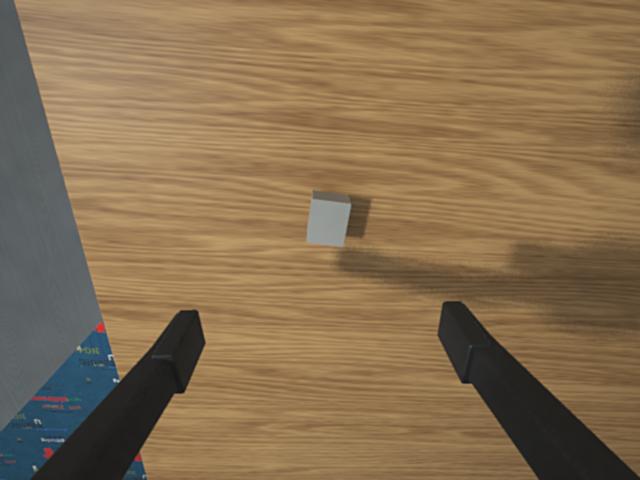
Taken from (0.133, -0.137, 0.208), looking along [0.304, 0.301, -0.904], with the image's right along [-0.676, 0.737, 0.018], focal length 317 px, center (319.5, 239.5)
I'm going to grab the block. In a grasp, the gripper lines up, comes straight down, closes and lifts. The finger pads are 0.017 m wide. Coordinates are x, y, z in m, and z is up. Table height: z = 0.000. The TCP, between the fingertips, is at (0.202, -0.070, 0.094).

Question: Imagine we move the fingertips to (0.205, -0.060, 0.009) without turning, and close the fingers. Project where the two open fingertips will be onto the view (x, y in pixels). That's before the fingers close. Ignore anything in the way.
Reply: (250, 255) and (402, 250)

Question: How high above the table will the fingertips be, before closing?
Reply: 0.009 m

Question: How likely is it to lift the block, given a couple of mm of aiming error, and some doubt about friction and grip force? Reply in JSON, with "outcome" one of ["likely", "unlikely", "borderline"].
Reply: {"outcome": "unlikely"}
